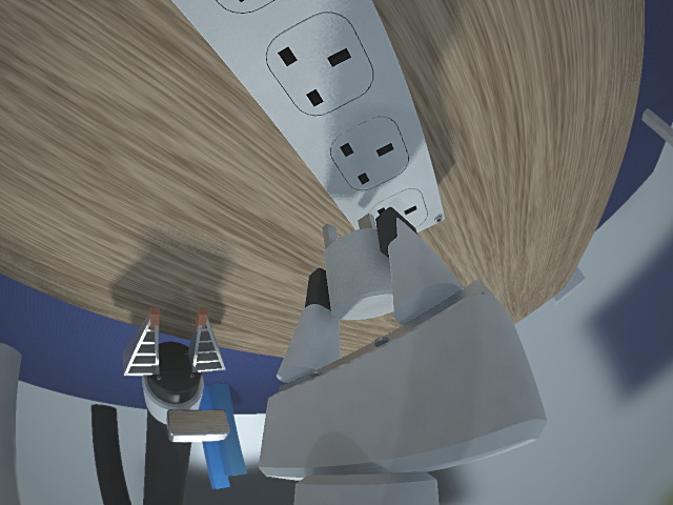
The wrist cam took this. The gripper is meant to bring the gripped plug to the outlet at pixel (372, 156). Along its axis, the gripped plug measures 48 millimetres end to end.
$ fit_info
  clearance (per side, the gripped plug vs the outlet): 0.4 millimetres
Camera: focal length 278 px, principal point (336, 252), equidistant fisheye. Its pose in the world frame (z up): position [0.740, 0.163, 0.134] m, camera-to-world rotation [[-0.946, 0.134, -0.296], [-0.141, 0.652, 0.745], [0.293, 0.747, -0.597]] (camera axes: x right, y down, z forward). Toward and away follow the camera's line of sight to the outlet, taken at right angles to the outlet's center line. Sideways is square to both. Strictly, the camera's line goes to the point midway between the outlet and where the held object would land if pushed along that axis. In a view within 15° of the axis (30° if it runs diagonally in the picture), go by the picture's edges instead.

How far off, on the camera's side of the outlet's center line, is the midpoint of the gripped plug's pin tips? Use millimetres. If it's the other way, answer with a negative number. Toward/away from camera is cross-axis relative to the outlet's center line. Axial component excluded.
-26.7
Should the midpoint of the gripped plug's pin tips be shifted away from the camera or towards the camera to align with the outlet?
Towards
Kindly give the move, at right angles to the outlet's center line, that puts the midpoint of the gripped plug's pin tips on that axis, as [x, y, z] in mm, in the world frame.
[-5.9, -34.8, 1.9]
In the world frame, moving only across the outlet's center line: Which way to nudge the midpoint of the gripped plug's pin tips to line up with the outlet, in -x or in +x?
-x
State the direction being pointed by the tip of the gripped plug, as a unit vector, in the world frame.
[-0.13, -0.19, -0.97]
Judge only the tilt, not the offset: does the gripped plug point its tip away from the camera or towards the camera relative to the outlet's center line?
Towards
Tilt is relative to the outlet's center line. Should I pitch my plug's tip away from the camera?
Yes.
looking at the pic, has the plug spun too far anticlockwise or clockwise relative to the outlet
anticlockwise
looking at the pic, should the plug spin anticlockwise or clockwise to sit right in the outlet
clockwise
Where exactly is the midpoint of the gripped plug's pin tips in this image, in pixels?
(355, 224)
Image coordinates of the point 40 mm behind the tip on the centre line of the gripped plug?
(369, 292)
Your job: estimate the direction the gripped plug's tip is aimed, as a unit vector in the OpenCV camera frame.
[-0.13, -0.87, 0.48]
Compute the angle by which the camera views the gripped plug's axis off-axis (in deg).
56°
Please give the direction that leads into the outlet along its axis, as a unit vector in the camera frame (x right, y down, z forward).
[-0.23, -0.78, 0.58]
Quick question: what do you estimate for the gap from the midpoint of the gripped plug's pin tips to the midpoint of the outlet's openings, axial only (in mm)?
14.2 mm
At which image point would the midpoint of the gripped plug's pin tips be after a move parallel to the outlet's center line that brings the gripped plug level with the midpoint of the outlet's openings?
(348, 206)
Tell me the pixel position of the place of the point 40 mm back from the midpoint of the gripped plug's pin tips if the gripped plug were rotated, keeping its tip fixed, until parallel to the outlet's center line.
(377, 286)
